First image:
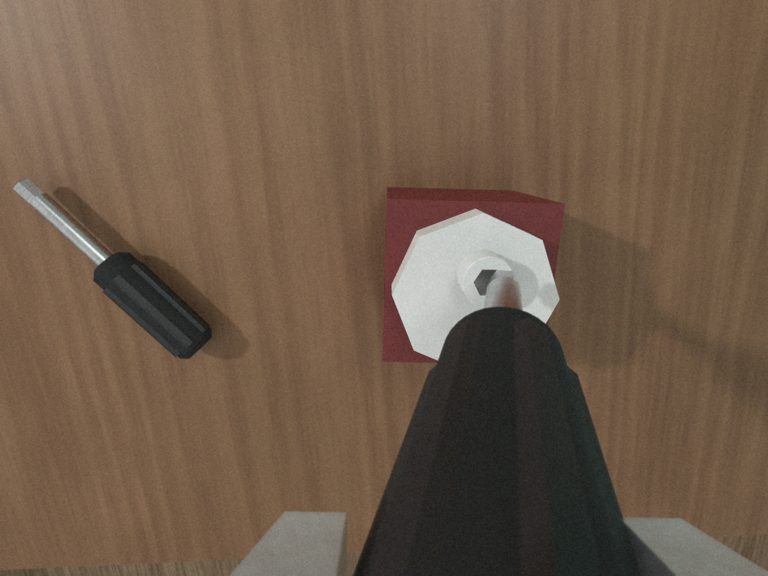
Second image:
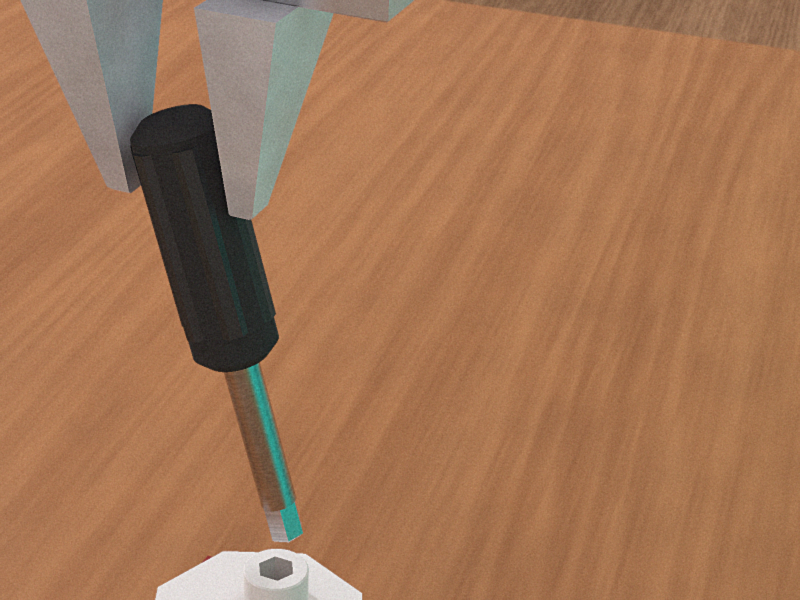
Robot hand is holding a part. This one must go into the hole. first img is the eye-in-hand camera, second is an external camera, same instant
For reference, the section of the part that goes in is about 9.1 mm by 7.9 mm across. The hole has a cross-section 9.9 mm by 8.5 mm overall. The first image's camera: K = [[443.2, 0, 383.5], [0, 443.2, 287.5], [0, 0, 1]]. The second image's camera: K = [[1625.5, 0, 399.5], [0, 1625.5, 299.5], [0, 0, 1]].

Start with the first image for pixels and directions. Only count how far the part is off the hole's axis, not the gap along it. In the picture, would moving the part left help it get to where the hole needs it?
Yes
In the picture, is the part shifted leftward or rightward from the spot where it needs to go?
It's shifted rightward.
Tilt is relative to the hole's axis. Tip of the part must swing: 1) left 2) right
1
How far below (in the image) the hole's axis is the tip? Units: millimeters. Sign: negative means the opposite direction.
-3
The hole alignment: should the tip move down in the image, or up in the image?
Down
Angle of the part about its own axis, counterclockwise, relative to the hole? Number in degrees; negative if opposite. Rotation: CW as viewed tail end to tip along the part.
1
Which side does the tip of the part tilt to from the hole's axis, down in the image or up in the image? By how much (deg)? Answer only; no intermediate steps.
0 degrees
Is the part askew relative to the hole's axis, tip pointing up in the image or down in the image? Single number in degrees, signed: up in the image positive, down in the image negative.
0
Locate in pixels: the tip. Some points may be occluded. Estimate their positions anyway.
(503, 282)
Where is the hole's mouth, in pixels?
(488, 282)
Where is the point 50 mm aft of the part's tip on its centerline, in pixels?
(501, 352)
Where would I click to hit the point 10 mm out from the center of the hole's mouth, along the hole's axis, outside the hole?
(496, 291)
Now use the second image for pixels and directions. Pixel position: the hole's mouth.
(276, 568)
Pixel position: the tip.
(287, 534)
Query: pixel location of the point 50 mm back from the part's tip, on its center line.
(240, 362)
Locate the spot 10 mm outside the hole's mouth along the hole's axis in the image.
(276, 537)
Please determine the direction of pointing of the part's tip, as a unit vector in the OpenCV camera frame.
[0.20, 0.89, 0.41]
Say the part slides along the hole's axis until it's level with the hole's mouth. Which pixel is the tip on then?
(287, 564)
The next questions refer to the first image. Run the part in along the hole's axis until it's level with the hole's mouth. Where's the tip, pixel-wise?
(495, 274)
